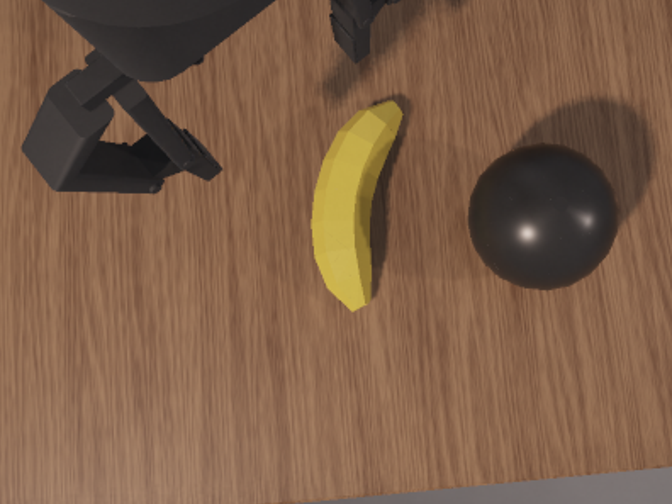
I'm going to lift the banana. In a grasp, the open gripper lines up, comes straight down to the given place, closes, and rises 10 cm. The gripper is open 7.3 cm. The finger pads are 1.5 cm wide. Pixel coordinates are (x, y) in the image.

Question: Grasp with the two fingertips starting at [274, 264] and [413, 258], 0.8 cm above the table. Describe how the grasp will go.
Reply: It's held firmly, and lifts cleanly.
